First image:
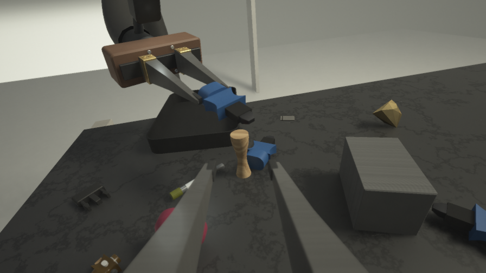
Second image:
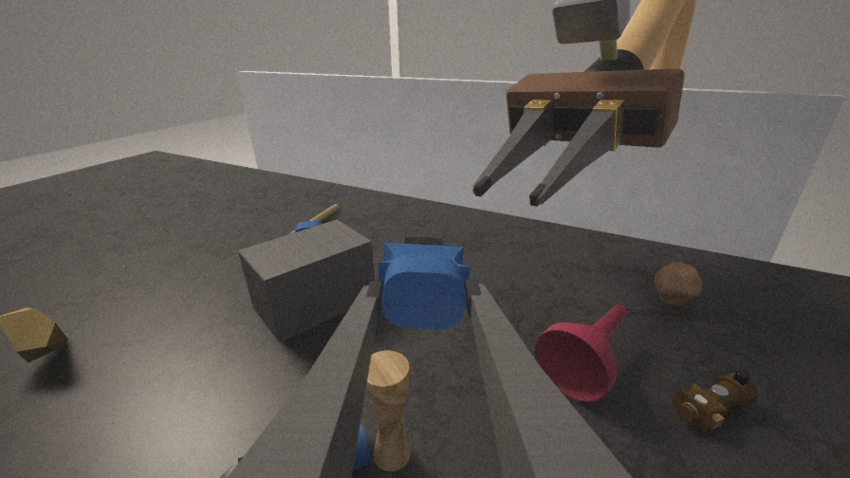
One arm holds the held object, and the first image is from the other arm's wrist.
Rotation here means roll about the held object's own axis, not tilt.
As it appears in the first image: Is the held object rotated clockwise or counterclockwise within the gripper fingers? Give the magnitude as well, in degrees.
4.4 deg counterclockwise
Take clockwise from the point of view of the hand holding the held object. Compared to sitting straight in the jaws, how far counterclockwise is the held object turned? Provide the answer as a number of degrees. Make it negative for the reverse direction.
-4.4
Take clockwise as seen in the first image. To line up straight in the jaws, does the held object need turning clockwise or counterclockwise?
Clockwise
